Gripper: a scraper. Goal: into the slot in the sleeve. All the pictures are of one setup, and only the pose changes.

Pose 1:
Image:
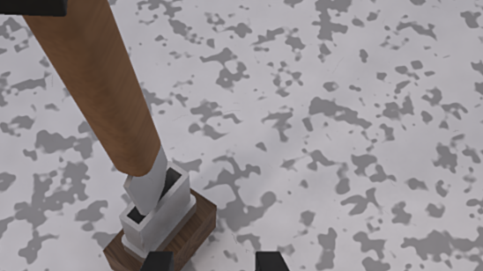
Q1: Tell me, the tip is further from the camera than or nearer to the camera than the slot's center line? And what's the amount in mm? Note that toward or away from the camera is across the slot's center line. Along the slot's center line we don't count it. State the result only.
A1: nearer, 2 mm
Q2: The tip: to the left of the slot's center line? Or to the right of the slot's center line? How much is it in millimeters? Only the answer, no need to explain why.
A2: right, 1 mm
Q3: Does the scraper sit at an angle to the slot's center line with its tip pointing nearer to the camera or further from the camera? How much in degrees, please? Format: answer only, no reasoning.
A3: further, 5°
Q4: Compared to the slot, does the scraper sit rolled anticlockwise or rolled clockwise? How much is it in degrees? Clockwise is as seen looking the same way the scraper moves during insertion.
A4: anticlockwise, 16°
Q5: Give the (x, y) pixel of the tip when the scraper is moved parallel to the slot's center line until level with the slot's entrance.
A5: (159, 198)

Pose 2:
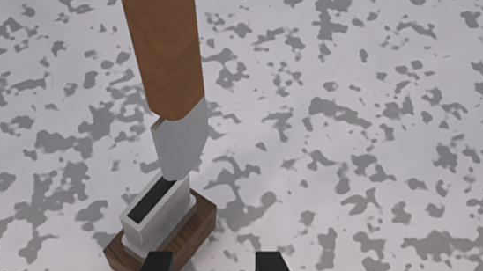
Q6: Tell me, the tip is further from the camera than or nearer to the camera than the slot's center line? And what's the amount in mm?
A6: nearer, 3 mm
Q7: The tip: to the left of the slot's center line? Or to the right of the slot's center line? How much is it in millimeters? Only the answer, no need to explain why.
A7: right, 12 mm
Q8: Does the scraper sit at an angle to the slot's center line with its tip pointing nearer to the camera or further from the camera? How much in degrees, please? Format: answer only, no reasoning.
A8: nearer, 3°
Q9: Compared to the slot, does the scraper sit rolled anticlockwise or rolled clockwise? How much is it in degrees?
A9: 0°
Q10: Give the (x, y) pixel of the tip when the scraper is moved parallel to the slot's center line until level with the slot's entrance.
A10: (190, 198)

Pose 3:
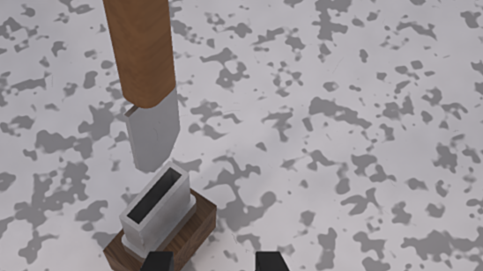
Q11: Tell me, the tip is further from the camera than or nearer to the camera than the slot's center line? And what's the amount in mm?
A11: further, 4 mm
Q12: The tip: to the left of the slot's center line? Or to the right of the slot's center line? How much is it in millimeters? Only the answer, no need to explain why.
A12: right, 4 mm
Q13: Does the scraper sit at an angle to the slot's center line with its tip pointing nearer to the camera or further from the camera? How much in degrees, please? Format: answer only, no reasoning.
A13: nearer, 6°
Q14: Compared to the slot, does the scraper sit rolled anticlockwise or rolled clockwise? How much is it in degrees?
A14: 0°
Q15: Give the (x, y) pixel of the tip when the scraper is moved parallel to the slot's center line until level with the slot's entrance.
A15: (163, 182)

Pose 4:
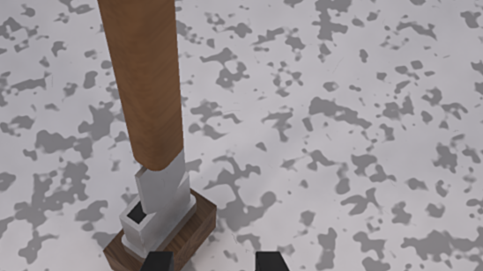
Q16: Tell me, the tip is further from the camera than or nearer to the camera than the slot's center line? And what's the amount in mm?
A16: nearer, 4 mm
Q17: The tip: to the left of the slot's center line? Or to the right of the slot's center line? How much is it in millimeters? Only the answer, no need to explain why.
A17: right, 4 mm
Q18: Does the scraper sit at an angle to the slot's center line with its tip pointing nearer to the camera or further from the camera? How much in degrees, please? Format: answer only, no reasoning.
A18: 0°
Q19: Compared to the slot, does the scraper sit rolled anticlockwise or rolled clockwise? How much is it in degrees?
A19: 0°
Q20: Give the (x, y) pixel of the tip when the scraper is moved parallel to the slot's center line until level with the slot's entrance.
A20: (166, 202)

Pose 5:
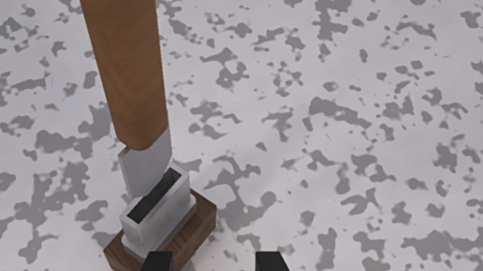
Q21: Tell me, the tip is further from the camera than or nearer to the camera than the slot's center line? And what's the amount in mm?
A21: 0 mm
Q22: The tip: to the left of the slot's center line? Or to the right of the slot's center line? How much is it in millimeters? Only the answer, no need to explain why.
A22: 0 mm
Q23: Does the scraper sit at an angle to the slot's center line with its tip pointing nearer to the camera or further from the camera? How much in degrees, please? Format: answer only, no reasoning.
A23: 0°
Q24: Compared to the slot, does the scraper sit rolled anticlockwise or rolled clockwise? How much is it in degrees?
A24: 0°
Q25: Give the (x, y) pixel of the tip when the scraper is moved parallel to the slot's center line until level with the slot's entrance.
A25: (154, 195)

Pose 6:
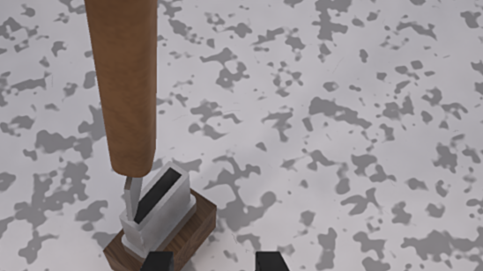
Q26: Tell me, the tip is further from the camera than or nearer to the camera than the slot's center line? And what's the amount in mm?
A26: nearer, 3 mm
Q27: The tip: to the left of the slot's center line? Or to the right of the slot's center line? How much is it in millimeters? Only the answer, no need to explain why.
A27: left, 6 mm
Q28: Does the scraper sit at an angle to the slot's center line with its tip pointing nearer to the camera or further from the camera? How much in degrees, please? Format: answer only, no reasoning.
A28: further, 5°
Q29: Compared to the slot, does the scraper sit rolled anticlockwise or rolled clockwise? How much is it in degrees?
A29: anticlockwise, 28°
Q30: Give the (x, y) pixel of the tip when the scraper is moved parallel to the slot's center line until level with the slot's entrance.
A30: (138, 206)

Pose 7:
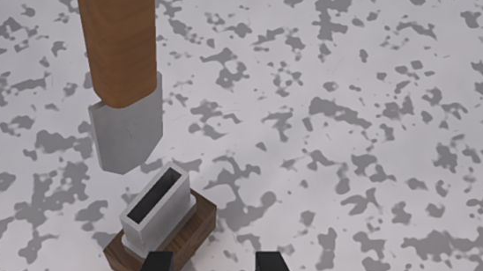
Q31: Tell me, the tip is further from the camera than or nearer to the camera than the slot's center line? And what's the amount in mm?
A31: nearer, 5 mm
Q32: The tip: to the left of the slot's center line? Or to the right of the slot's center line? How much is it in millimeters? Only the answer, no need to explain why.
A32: left, 5 mm
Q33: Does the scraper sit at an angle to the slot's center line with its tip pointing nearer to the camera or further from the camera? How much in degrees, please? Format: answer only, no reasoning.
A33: nearer, 3°
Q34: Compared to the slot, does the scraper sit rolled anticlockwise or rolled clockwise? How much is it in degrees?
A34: clockwise, 15°
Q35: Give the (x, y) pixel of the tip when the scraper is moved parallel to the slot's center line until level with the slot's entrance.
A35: (143, 209)

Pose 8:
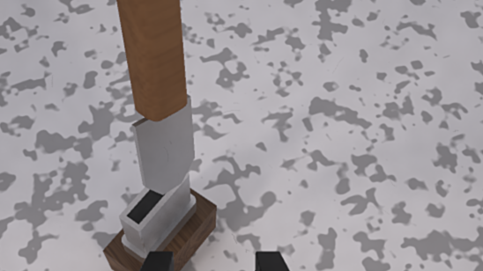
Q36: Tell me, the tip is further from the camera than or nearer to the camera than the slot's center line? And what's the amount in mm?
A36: nearer, 2 mm
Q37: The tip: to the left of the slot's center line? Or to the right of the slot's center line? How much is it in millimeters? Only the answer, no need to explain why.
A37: right, 6 mm
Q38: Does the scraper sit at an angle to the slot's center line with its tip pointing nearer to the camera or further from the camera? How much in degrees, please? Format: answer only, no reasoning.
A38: nearer, 16°
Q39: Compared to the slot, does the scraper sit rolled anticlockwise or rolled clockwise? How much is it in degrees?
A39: clockwise, 11°
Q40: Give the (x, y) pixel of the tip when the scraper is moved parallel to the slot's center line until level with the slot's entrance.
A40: (172, 198)
